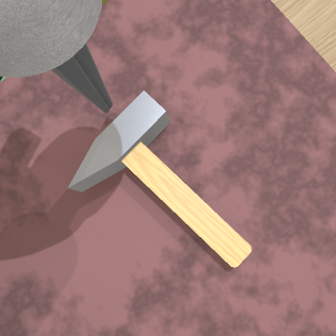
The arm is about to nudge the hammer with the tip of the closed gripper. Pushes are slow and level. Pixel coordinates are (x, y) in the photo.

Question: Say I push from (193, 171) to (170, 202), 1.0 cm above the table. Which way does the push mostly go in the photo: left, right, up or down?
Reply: down

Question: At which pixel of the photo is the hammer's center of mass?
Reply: (130, 145)

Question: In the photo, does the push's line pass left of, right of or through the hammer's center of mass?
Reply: Right of it

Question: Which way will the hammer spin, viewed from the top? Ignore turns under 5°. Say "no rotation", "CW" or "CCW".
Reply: CW
